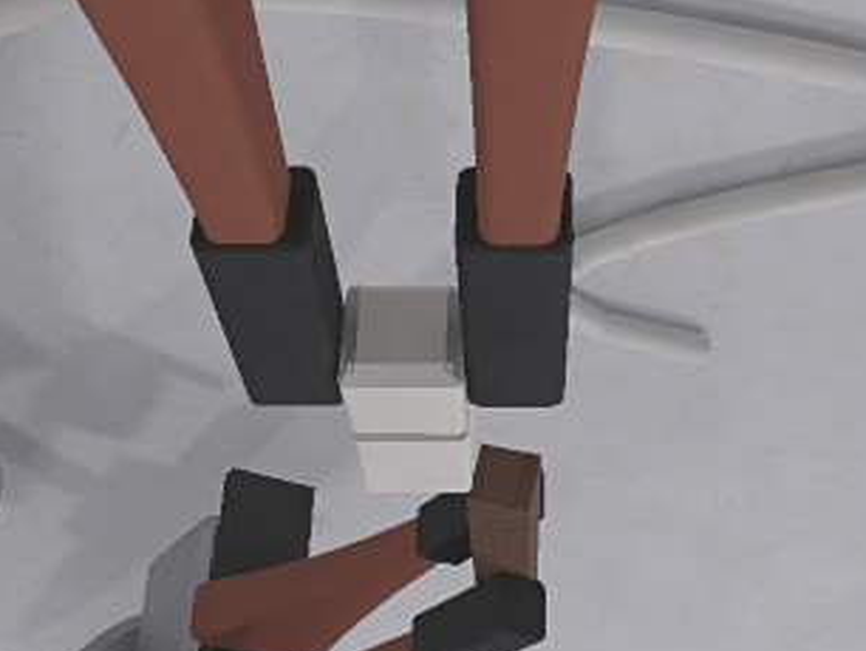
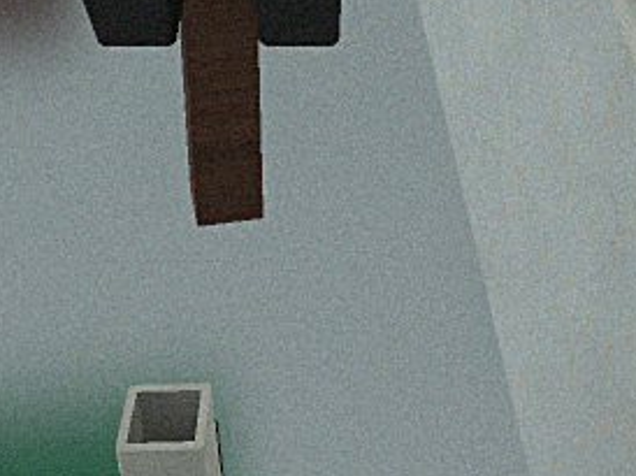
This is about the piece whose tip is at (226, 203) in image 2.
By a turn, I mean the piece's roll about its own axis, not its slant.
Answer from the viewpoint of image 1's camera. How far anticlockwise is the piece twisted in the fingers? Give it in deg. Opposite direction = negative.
-12
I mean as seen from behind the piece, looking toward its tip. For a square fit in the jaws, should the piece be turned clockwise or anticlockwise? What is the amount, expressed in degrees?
12 deg clockwise
